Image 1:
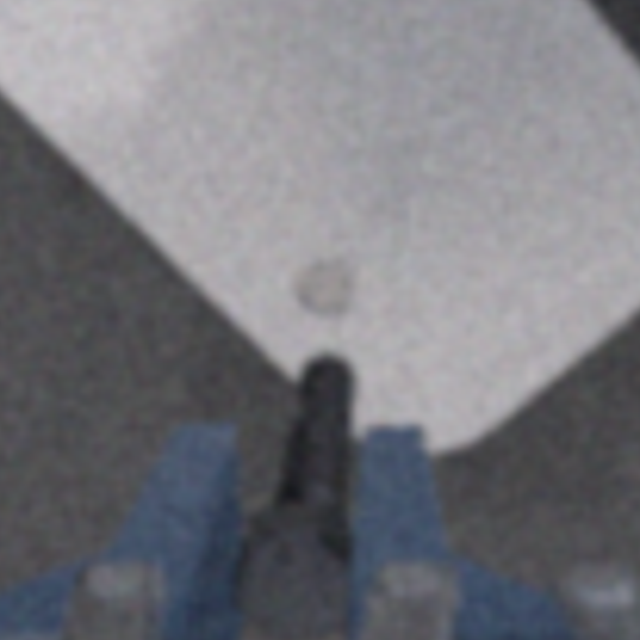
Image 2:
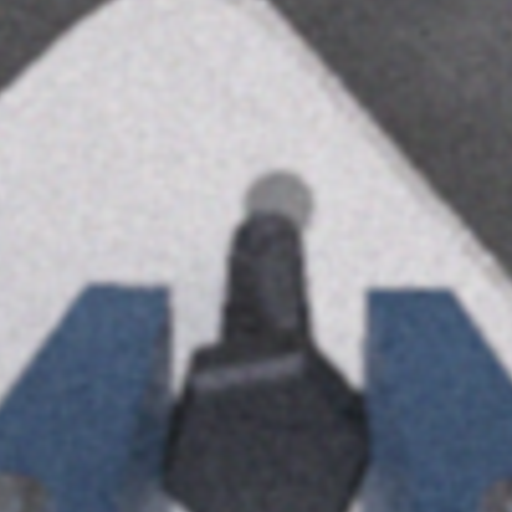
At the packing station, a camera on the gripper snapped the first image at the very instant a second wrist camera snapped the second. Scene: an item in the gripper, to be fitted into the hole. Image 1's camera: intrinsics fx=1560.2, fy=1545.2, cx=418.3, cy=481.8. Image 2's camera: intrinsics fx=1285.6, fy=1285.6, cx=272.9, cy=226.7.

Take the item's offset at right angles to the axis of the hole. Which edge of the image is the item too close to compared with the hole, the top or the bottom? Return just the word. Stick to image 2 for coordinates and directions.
top
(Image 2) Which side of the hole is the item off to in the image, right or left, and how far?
Left, 1.4 mm
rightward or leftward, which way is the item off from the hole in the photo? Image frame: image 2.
leftward
